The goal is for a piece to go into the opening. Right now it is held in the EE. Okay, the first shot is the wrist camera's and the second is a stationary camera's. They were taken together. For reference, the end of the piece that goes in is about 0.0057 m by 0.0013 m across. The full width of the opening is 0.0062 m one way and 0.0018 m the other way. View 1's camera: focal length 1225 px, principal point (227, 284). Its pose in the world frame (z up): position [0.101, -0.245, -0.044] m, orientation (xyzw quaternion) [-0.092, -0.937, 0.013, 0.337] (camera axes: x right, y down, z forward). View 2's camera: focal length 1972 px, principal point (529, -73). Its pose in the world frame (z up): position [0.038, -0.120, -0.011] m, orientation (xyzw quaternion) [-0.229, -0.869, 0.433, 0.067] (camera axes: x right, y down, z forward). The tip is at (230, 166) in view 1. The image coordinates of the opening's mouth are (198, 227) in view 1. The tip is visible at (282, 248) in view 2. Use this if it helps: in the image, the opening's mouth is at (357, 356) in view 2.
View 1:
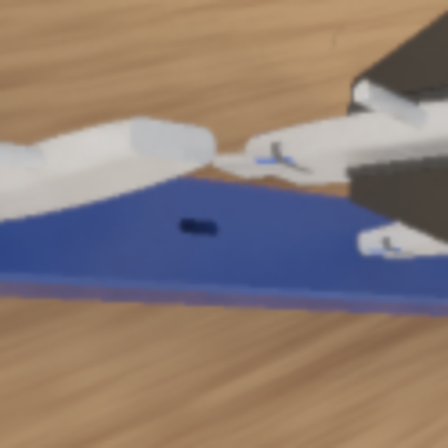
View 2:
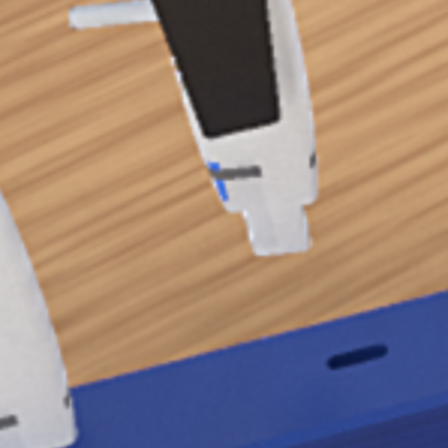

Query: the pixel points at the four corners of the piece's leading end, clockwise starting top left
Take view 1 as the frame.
(213, 154), (250, 168), (248, 179), (211, 165)
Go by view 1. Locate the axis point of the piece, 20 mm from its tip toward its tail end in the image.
(355, 150)
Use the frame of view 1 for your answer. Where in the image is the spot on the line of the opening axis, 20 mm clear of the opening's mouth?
(308, 205)
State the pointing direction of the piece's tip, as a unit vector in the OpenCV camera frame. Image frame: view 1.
[-0.63, 0.01, 0.78]
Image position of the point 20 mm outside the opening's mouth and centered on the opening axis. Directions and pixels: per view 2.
(328, 216)
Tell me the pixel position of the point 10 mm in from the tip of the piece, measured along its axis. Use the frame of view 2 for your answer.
(267, 181)
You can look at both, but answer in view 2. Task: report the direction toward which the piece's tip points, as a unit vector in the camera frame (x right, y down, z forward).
[0.06, 0.74, 0.67]
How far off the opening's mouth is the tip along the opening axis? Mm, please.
12.2 mm
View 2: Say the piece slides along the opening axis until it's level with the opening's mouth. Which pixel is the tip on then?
(301, 331)
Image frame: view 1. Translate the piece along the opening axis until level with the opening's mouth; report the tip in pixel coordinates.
(167, 182)
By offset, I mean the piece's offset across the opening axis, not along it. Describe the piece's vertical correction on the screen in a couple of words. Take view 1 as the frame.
Move it down
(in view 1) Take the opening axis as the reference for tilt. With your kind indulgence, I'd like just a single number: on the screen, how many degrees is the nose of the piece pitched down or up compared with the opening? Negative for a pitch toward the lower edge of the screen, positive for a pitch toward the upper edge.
+4.3°
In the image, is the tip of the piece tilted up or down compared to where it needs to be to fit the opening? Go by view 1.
up
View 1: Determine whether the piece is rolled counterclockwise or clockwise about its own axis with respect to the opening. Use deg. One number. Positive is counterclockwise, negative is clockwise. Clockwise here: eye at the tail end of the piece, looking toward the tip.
-10.3
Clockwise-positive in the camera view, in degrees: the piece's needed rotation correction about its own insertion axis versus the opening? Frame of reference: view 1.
-10.3°
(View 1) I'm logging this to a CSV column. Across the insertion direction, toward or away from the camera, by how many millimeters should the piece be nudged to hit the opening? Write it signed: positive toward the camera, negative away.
-3.2
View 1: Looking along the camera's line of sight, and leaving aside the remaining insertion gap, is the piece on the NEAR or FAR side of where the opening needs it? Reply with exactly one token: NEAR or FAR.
NEAR
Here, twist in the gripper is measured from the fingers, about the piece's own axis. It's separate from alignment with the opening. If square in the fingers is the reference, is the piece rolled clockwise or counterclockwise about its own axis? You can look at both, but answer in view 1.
Clockwise
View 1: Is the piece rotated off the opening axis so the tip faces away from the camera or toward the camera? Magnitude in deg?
1.2 deg away
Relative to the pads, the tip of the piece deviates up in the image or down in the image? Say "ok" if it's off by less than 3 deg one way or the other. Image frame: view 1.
ok
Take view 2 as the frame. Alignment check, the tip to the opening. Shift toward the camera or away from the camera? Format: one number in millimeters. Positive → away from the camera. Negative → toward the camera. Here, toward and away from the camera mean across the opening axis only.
-5.0
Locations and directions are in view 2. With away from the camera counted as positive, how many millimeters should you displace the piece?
-5.0 mm
